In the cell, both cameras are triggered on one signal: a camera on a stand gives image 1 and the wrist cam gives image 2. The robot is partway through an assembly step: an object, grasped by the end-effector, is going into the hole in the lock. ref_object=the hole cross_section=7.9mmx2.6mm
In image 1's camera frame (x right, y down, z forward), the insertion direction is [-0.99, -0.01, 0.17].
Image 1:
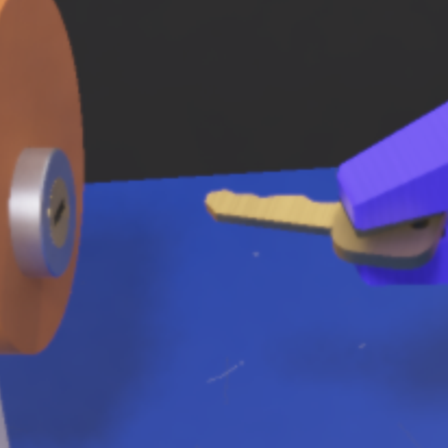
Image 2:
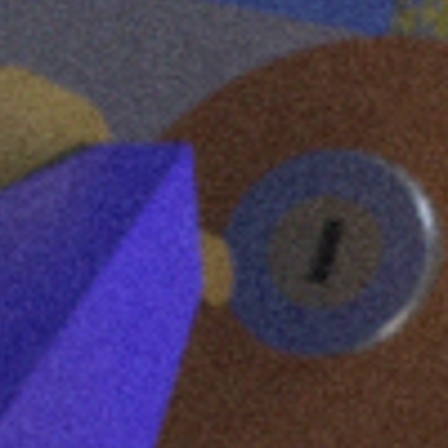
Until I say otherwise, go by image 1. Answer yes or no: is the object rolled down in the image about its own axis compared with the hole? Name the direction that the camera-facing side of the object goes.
yes

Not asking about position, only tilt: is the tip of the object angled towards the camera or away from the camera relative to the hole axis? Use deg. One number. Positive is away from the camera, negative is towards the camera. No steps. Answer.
4

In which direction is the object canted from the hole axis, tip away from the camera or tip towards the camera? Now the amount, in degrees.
4 deg away

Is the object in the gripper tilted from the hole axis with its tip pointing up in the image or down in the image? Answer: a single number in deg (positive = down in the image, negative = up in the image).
-7

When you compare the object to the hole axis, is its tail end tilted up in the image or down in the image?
down

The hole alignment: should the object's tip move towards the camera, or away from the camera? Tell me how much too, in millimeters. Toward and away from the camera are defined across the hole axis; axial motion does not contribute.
3.4 mm towards

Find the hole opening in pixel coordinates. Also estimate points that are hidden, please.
(59, 212)

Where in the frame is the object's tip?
(207, 202)

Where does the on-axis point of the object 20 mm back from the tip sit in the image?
(307, 214)

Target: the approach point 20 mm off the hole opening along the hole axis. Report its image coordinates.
(159, 213)

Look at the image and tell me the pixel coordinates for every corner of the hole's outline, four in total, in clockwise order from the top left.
(63, 196), (65, 207), (55, 229), (53, 217)

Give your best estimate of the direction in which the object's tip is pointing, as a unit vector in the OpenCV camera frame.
[-0.96, -0.13, 0.23]

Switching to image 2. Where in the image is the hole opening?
(325, 251)

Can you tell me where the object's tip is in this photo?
(219, 284)

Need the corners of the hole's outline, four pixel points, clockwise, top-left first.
(325, 217), (346, 221), (326, 286), (305, 282)

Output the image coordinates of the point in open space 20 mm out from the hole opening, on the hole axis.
(264, 246)

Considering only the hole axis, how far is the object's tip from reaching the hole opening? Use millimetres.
28.7 mm

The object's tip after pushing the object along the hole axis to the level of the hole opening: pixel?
(316, 285)

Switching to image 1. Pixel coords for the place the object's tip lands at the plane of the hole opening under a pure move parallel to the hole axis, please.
(64, 201)
